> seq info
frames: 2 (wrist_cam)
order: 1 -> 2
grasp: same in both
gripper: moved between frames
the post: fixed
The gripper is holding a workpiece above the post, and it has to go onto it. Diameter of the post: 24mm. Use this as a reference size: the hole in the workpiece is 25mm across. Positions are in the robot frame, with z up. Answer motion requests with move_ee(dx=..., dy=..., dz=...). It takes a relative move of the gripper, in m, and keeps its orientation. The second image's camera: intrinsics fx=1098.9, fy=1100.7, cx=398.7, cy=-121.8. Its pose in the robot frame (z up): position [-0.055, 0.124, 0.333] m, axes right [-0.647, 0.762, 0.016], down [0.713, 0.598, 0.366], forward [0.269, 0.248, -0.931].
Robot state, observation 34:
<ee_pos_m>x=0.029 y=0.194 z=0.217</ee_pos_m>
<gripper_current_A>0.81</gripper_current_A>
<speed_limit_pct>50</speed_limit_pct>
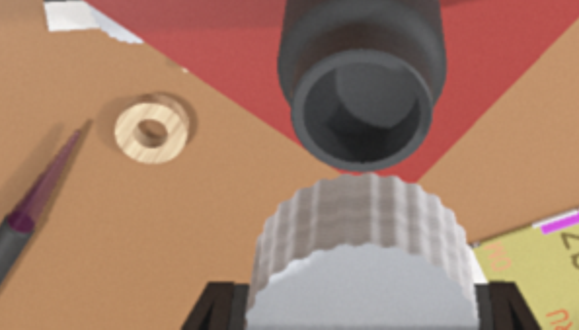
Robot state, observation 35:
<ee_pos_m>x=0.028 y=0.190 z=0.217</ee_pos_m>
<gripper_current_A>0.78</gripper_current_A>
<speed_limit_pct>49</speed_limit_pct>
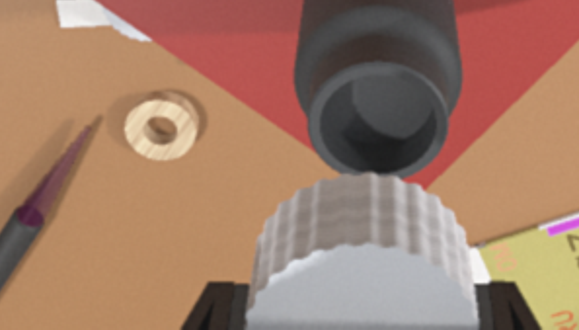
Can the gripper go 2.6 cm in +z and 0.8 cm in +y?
move_ee(dx=0.000, dy=0.008, dz=0.026)
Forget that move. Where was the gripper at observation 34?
x=0.029 y=0.194 z=0.217
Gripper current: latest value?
0.78 A
